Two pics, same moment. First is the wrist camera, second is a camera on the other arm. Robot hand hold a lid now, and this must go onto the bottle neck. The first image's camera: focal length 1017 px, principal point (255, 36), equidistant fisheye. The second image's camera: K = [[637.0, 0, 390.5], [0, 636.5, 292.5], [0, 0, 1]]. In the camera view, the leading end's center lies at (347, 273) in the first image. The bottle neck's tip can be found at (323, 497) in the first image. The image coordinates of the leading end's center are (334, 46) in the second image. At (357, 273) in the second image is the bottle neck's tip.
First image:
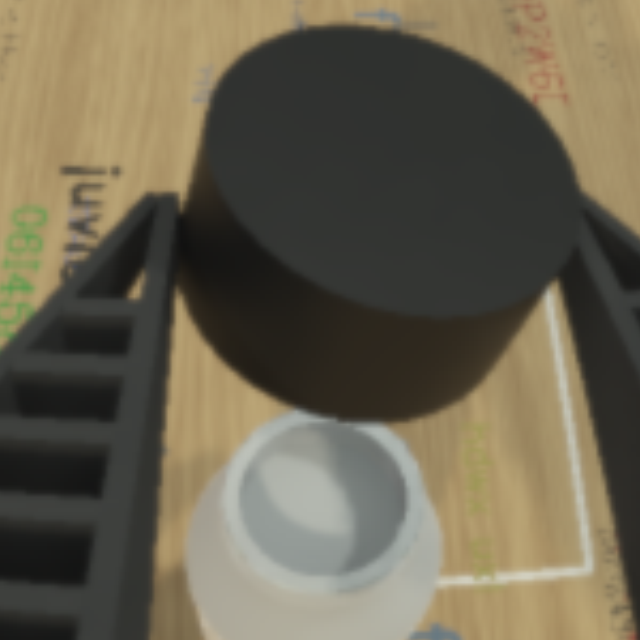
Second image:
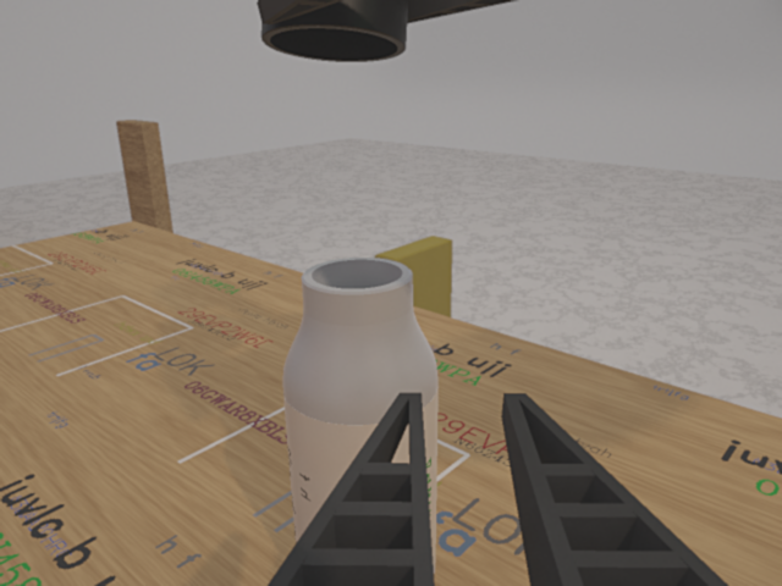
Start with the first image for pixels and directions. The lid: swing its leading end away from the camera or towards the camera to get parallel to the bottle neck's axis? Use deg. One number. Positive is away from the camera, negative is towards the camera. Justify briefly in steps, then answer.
Leading end at (347, 273)
10 mm back along its center line: (372, 216)
If it were straight, that would be at (354, 223)
The difference has a component of 11.0 px away from the camera
At about 7.96 px/mm, that's 11.0 / 7.96 = 1.4 mm
Its upper end leans asin(1.4 / 10) = 8° that way, so its leading end points towards the camera
Answer: 8

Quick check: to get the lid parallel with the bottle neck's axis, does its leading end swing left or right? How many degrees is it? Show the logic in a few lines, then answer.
Leading end at (347, 273)
10 mm back along its center line: (372, 216)
If it were straight, that would be at (354, 223)
The difference has a component of 17.6 px right
At about 9.64 px/mm, that's 17.6 / 9.64 = 1.8 mm
Its upper end leans asin(1.8 / 10) = 10° that way, so its leading end points left
Answer: Right, 10°

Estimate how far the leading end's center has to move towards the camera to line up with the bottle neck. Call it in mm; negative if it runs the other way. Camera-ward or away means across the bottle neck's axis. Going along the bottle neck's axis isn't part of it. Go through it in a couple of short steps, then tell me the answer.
The first image: leading end at (347, 273), bottle neck at (323, 497)
The second image: leading end at (334, 46), bottle neck at (357, 273)
Let g be the gap along the axis, d the offset away from the first image's camera, and s the offset to the right in the first image
s ≈ -1.3 mm
In the first image it looks 25.0 mm out along the axis: 0.32 g + 0.95 d + 0.01 s = 25.0
In the second image it looks 61.4 mm out along the axis: 0.95 g + 0.26 d + 0.19 s = 61.4
Solving: g = 63.5 mm, d = 4.9 mm
Answer: 4.9
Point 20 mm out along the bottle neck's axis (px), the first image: (330, 455)
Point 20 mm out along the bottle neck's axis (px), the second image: (354, 207)
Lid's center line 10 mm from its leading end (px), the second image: (335, 7)
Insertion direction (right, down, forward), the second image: [0.01, 0.94, 0.35]
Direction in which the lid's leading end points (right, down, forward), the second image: [-0.04, 0.99, 0.13]
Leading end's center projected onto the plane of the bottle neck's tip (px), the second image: (343, 270)
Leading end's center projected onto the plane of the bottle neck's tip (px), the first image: (320, 467)
